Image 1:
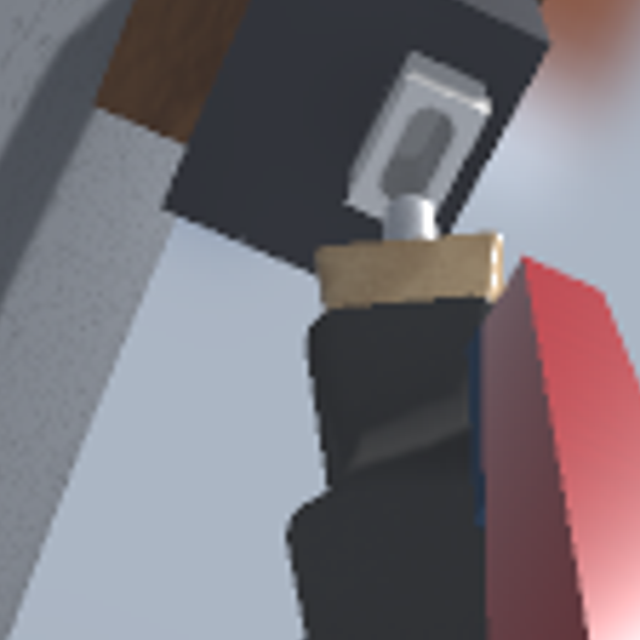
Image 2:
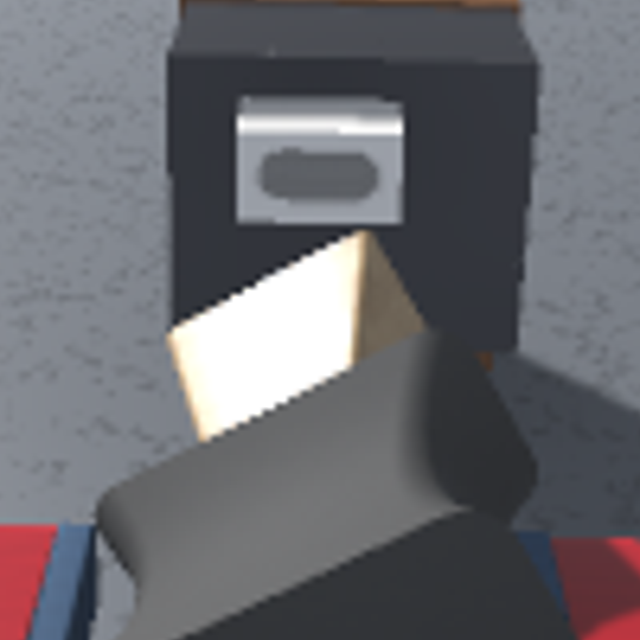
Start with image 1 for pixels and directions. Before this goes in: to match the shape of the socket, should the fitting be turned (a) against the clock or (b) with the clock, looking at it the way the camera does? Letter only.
b

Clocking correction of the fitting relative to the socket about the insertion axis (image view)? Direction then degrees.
CW 31 deg

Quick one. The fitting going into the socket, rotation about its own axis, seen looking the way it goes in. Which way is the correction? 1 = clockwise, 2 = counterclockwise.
1

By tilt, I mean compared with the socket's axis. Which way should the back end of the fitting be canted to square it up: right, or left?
It should be canted left.

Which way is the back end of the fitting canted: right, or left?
It's canted right.

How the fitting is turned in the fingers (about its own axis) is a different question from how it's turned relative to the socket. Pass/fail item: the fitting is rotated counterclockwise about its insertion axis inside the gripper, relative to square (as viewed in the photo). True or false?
True

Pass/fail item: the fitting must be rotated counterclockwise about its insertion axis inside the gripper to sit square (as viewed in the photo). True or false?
False

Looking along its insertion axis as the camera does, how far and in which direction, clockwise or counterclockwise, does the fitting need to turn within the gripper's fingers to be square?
It needs to turn 31° clockwise in the fingers.
